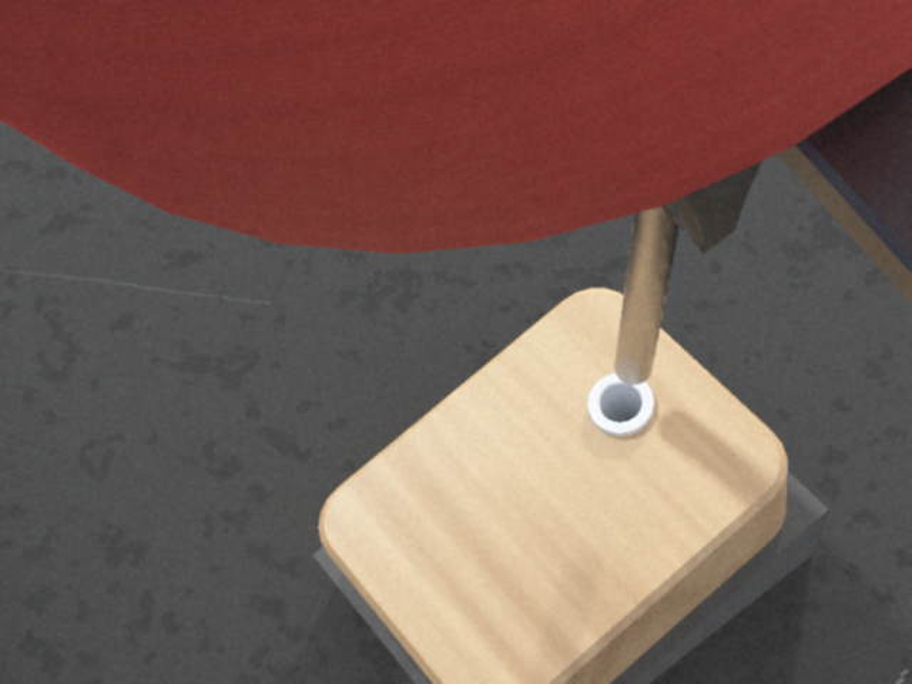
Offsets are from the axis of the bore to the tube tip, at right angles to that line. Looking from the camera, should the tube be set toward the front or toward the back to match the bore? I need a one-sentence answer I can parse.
It should be set toward the front.

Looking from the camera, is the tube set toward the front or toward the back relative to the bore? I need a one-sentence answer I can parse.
It is set toward the back.

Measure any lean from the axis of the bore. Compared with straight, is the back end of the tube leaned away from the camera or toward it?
Toward the camera

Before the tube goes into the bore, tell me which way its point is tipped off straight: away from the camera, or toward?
Away

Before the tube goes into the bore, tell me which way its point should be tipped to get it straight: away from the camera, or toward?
Toward

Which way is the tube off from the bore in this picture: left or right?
right

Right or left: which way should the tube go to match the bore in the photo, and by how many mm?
Left, 3 mm

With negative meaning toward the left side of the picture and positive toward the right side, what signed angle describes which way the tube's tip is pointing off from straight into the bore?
-8°
